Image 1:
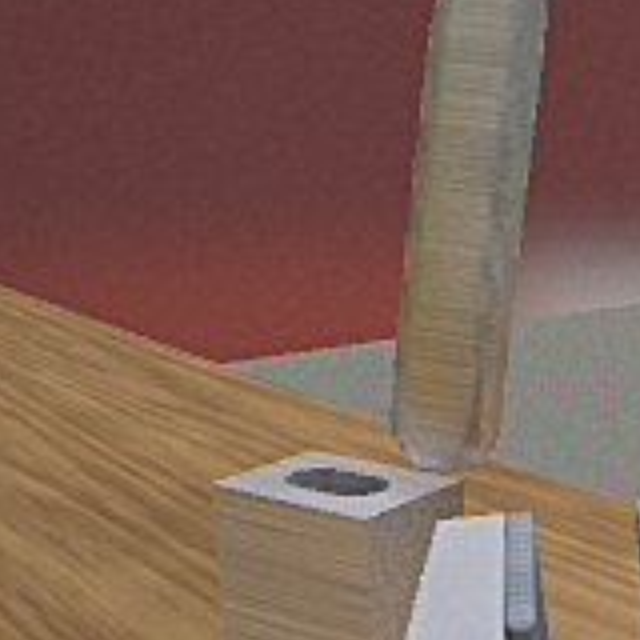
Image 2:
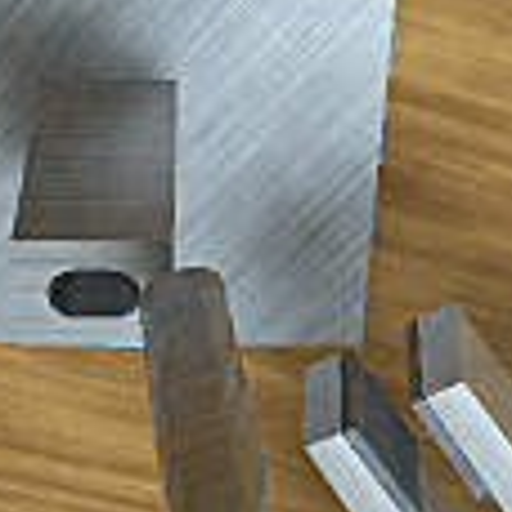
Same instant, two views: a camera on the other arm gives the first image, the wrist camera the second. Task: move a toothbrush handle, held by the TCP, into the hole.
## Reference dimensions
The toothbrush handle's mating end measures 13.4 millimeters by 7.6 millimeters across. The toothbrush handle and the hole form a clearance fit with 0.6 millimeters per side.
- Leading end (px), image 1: [441, 465]
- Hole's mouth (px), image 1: [336, 481]
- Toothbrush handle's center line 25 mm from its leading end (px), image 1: [461, 256]
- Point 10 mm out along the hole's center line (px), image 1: [333, 401]
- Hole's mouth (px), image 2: [94, 294]
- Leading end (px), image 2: [178, 283]
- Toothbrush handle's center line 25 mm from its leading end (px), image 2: [193, 364]
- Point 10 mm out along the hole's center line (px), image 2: [90, 329]
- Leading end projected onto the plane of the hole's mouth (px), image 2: [179, 272]
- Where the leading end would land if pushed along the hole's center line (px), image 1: [442, 491]
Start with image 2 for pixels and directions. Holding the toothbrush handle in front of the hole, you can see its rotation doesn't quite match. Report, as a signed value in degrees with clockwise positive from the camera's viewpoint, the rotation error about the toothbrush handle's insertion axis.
-18 degrees
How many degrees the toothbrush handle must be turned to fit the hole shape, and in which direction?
18° clockwise
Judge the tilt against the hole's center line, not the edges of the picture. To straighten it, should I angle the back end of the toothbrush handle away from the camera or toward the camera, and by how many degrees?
Away from the camera, 4 degrees
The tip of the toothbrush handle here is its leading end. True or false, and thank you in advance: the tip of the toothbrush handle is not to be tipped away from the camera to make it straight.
True
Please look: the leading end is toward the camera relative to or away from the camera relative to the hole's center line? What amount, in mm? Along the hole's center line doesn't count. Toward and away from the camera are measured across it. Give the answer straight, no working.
4.8 mm toward
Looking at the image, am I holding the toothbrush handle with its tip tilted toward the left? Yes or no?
Yes
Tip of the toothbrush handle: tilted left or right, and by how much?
Left by 5°
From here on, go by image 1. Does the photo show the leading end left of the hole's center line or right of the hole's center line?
Right
